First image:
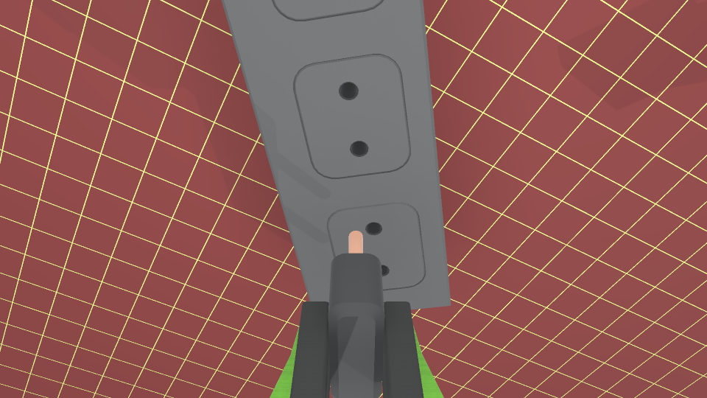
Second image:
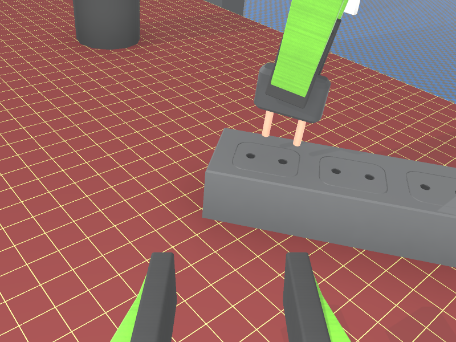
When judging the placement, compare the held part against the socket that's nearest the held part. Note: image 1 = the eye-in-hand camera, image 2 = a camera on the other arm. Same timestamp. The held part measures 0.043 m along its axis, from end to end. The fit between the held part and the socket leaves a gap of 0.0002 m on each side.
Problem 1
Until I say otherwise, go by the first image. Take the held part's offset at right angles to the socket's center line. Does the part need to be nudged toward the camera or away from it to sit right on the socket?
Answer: Away from it

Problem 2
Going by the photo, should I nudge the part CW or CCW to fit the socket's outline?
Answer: Nudge it 9.3° CCW.

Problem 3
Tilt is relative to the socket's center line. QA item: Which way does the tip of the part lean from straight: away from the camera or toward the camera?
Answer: The tip leans 2.3° away from the camera.

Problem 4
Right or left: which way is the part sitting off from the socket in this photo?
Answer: left

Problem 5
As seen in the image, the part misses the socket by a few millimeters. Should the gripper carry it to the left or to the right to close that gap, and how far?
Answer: To the right, 7.3 mm

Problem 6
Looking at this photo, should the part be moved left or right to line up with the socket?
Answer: It should be moved right.
